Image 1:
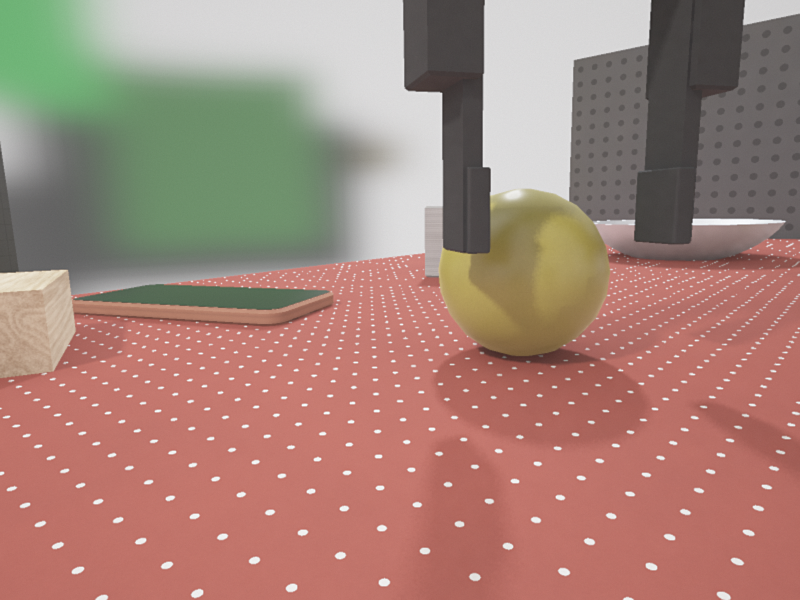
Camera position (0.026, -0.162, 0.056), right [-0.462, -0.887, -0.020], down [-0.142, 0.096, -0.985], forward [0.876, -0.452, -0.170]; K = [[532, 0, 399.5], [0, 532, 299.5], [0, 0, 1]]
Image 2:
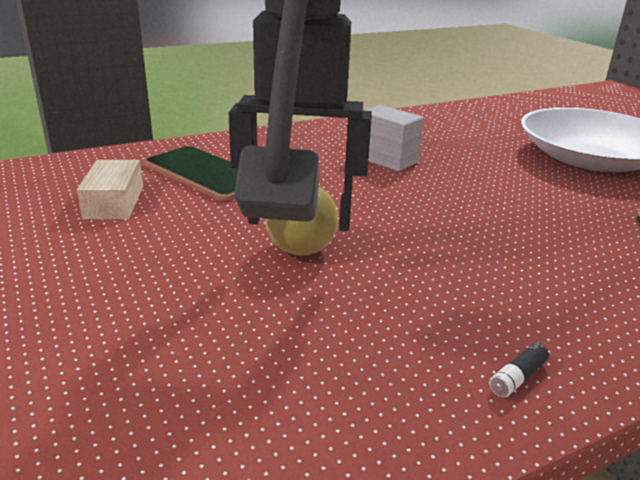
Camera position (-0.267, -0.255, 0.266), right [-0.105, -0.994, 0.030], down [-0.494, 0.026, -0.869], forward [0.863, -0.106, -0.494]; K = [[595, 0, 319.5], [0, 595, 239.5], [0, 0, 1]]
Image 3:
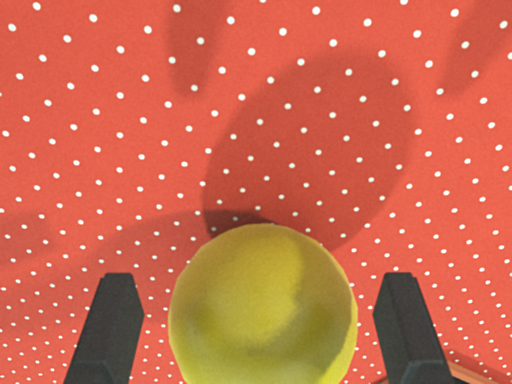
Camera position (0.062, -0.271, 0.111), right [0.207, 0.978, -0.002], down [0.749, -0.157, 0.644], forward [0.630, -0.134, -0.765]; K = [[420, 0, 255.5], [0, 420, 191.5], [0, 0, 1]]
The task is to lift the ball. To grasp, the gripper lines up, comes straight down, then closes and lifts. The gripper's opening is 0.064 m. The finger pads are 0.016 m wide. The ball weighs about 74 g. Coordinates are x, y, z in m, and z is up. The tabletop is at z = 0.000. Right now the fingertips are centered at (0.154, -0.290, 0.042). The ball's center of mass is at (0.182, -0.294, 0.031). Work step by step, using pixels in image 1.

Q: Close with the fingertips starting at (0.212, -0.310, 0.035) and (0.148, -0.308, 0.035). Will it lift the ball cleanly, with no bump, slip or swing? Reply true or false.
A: Open fingertips: (505, 252) and (622, 265)
Their height above the table: 0.035 m
Way in: clear.
The fingers overlap it by 0.025 m from their tips.
Width at the pads: 0.058 m
Once gripped, the pads press on it about 15° from head-on.
Weight: about 74 g
Center of mass: (521, 273), 0.016 m horizontally from the middle of where it's gripped
The pads can hold that.
Answer: true
